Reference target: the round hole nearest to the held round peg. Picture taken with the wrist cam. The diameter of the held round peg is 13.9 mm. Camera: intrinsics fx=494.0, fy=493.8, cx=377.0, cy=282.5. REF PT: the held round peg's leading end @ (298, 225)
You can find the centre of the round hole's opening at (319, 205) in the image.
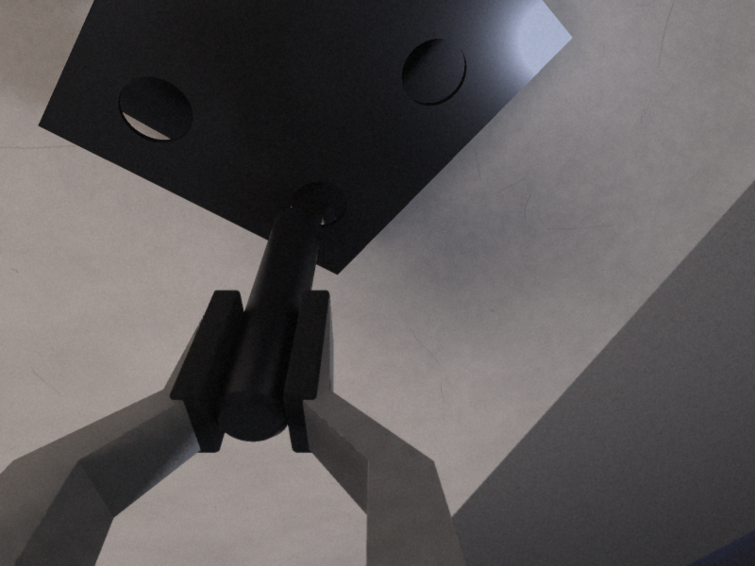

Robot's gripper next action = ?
Swing the held round peg's back end 9 degrees right and 8 degrees away from the camera, pivoting on its tip. Shift the held round peg 6.6 mm right and 1.9 mm toward the camera. Then push it straight in.
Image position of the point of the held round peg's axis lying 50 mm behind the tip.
(268, 344)
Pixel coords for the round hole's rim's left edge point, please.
(290, 208)
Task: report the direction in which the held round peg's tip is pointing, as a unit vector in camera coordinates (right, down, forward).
[0.00, -0.60, 0.80]
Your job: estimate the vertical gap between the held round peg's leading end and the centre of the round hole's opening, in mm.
6.3 mm
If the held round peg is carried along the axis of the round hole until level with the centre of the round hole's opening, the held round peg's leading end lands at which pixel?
(297, 212)
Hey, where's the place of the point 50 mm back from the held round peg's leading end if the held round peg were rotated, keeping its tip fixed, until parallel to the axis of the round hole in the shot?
(309, 361)
